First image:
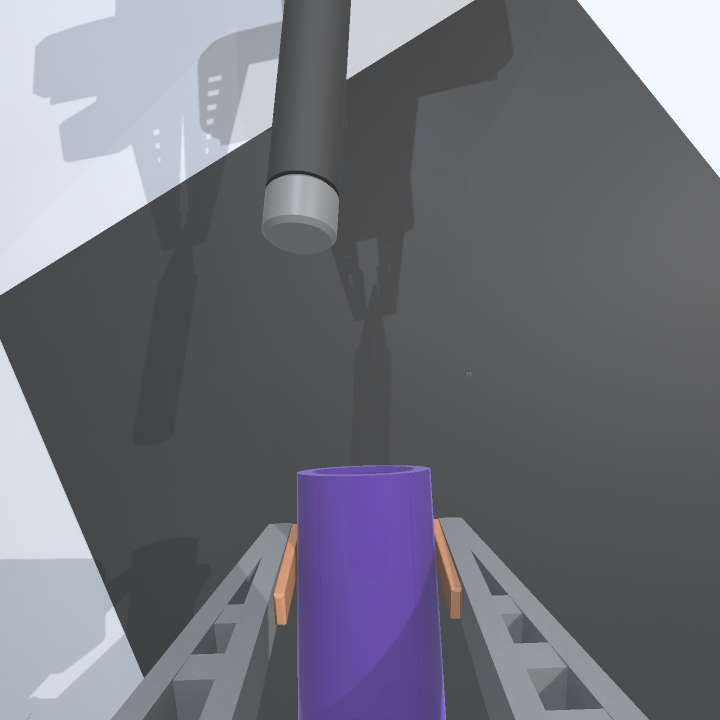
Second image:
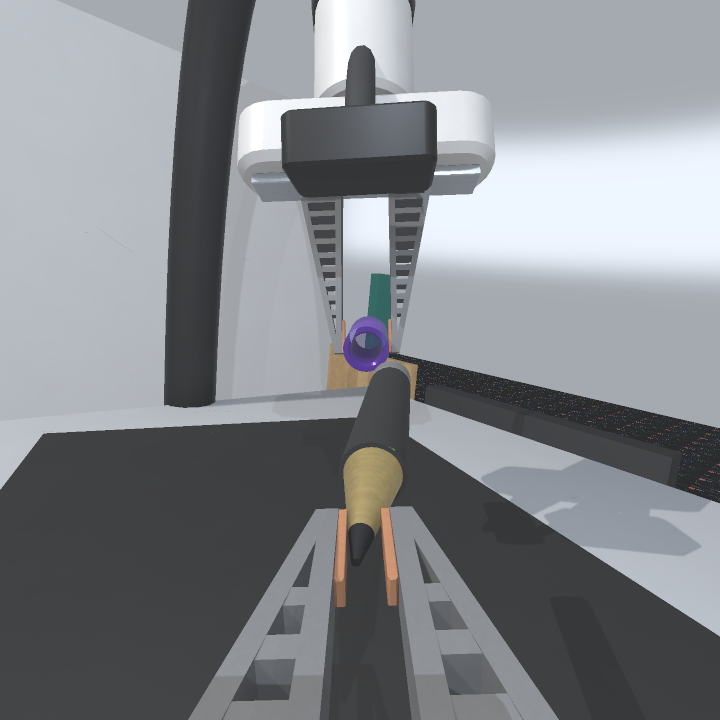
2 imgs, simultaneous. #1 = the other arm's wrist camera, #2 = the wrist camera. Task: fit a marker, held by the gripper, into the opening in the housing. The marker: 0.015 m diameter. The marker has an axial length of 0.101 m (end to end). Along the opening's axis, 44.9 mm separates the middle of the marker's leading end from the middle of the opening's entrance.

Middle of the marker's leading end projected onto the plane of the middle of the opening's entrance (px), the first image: (300, 470)
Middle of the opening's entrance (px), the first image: (363, 469)
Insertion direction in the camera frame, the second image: [0.05, -0.22, 0.98]
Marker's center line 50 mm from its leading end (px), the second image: (381, 430)
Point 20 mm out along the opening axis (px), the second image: (364, 358)
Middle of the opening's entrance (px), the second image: (366, 349)
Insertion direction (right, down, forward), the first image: [0.03, 0.98, -0.19]
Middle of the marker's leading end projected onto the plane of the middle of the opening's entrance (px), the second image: (389, 355)
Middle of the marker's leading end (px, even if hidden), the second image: (391, 379)
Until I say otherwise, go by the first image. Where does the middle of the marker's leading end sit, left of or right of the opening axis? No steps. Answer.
Left
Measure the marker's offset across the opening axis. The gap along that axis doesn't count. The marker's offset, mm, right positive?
-11.0 mm
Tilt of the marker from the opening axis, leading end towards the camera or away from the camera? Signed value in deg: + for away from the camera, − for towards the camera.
-1
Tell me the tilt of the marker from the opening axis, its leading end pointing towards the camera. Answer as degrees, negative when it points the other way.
1
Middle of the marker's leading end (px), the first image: (299, 239)
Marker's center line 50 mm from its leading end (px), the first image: (315, 34)
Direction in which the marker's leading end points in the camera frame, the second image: [0.13, -0.23, 0.96]
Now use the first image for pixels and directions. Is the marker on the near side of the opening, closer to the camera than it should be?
No
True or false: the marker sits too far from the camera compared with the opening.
True
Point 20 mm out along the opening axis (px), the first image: (359, 356)
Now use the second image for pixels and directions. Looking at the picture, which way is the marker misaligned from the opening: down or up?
Down
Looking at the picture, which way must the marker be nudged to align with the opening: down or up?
Up
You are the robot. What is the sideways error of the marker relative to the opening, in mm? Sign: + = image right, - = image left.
+11.4 mm
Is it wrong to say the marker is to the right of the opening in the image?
No
